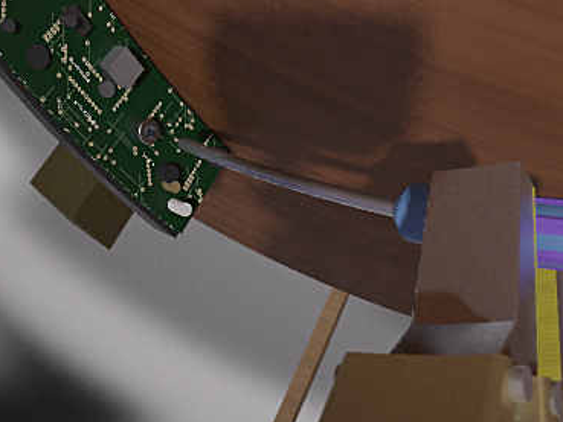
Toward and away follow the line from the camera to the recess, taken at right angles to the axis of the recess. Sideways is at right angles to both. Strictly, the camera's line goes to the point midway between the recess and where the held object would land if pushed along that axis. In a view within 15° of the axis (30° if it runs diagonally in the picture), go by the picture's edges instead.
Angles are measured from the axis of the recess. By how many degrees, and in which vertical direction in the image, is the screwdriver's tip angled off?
3° up
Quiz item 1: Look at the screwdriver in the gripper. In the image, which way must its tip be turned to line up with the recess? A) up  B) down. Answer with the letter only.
B
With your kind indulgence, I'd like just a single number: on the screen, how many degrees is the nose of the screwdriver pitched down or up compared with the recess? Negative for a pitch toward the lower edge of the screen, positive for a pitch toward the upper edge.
+3°
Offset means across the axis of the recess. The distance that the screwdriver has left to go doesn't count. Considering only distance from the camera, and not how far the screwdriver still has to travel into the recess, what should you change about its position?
Move it closer to the camera
